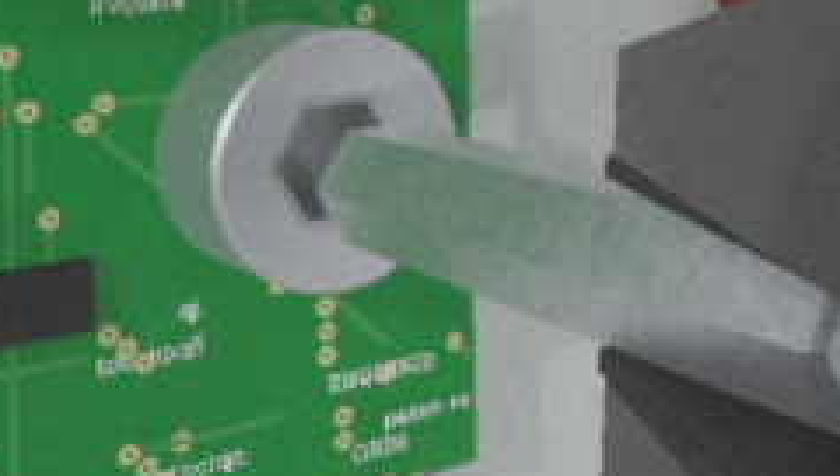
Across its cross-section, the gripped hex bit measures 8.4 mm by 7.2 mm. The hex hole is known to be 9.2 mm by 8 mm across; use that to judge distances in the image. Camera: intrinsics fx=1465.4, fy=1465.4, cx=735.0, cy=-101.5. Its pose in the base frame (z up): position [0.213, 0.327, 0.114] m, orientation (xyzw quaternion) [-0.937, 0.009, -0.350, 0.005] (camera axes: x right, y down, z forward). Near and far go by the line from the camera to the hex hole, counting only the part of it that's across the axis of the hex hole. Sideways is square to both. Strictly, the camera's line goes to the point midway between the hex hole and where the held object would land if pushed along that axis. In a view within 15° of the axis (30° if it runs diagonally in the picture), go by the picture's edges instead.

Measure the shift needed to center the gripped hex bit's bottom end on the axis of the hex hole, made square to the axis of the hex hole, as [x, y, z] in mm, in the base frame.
[2.2, 0.0, 0.0]

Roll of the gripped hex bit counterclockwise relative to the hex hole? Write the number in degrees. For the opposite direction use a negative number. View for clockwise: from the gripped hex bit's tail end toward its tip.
-2

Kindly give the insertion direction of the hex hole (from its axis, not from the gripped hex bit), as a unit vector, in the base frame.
[0.00, 0.00, -1.00]

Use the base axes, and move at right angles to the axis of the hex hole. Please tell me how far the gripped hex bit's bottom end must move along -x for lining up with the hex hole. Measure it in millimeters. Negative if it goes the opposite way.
-2.2

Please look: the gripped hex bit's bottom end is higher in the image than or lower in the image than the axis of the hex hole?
Lower

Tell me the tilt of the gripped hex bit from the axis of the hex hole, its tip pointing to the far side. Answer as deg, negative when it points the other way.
3

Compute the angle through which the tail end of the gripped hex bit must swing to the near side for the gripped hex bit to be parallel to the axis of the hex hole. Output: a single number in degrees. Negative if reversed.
-3

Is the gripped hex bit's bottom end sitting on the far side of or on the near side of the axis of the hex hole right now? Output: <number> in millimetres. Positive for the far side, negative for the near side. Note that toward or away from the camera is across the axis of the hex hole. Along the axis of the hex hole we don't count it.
-2.1
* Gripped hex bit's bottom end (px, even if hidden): (373, 182)
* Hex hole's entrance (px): (343, 161)
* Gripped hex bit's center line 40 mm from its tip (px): (763, 299)
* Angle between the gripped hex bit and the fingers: 11°

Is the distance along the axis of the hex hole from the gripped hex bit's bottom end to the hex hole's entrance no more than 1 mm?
No
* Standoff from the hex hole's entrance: 8.8 mm
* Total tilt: 3°
